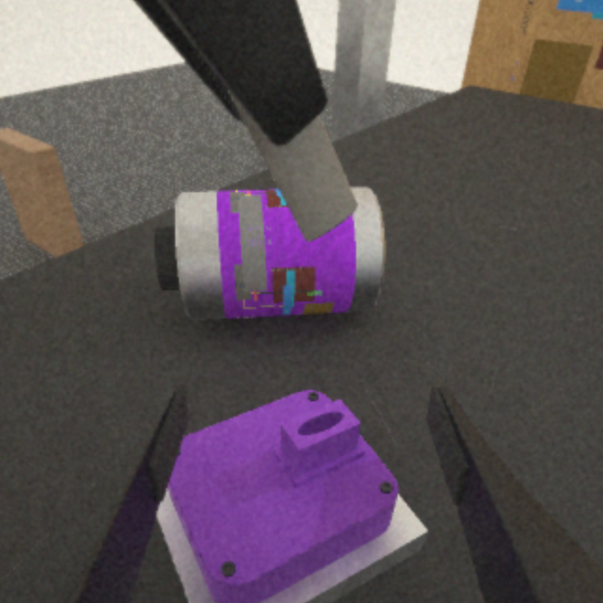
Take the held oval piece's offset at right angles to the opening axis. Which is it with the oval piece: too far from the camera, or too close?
Too far from the camera, 11 mm.

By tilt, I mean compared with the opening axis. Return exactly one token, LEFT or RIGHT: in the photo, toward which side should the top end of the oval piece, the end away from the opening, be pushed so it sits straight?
RIGHT
